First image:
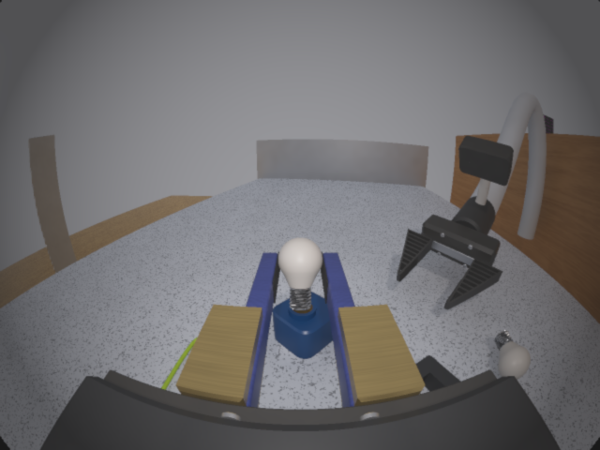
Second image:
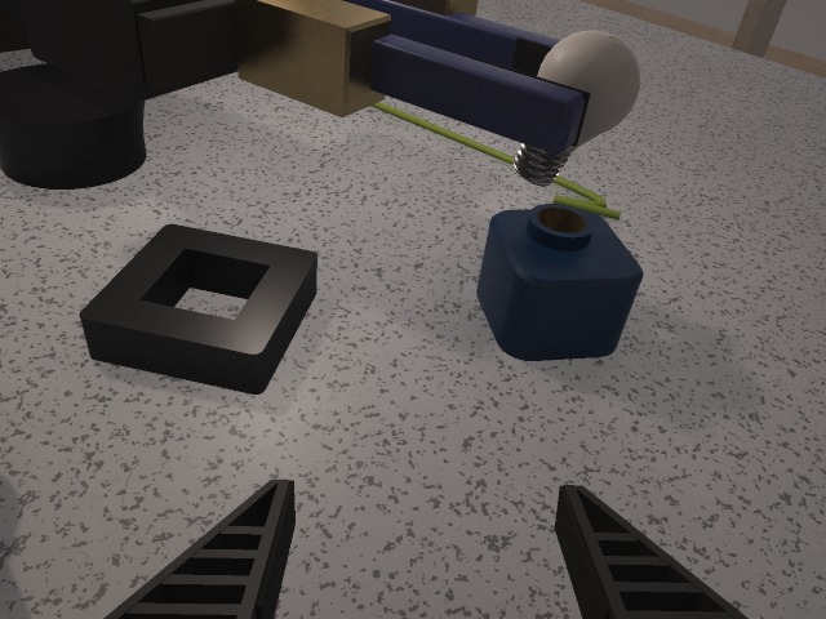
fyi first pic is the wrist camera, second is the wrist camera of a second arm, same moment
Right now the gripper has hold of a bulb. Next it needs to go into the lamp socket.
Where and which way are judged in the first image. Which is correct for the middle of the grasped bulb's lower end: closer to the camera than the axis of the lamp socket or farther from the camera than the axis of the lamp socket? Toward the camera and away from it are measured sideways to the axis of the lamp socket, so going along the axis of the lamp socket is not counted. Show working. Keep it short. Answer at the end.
The first image: leading end at [300, 306], lamp socket at [302, 307]
The second image: leading end at [532, 171], lamp socket at [561, 220]
Let g be the gap along the axis, d the offset away from the first image's camera, and s the offset to the right in the first image
s ≈ -1.2 mm
In the first image it looks 0.2 mm out along the axis: 0.77 g + 0.64 d = 0.2
In the second image it looks -11.8 mm across the axis (right is positive): 0.96 d - 0.29 s = -11.8
Solving: g = 10.8 mm, d = -12.7 mm
Answer: Closer

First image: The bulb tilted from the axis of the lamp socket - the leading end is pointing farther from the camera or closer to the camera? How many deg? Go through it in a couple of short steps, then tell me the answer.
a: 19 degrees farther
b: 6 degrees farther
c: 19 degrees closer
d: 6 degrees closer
If it were straight, the bulb would be seen about 50° from end-on
It's seen about 69° from end-on
Its upper end leans 69 - 50 = 19° farther from the camera, so its leading end points closer to the camera
Answer: c
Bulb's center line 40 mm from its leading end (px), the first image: [300, 243]
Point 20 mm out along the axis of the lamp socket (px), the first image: [302, 283]
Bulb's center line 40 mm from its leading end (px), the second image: [607, 52]
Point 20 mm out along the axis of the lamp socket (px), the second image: [578, 158]
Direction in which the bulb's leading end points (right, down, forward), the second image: [-0.36, 0.62, 0.70]
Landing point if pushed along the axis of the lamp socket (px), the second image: [525, 203]
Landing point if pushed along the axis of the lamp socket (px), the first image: [300, 319]

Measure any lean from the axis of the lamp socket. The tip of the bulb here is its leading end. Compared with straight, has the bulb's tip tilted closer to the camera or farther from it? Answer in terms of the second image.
Farther from the camera.

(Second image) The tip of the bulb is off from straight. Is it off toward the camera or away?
away
